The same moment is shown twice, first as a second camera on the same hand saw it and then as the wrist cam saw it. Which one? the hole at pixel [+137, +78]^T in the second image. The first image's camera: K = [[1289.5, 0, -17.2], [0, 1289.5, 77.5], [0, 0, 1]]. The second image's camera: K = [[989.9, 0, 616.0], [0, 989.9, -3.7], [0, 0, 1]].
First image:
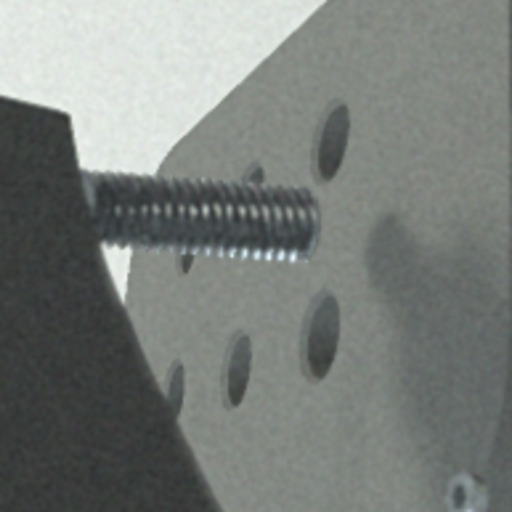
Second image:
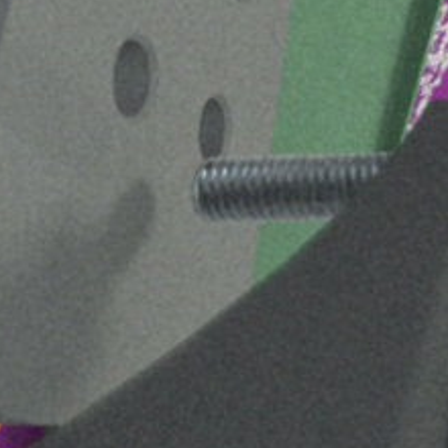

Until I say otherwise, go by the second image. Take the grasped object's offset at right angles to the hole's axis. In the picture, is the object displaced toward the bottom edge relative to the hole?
Yes
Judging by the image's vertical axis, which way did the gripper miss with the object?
Down
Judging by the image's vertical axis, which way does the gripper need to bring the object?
Up
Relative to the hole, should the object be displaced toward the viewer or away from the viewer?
Toward the viewer
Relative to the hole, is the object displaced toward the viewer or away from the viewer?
Away from the viewer
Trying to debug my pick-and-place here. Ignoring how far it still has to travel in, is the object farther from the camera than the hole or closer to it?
Farther
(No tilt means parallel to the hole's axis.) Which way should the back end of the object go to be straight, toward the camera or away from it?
Away from the camera, by 8°.
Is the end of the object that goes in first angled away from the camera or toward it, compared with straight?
away
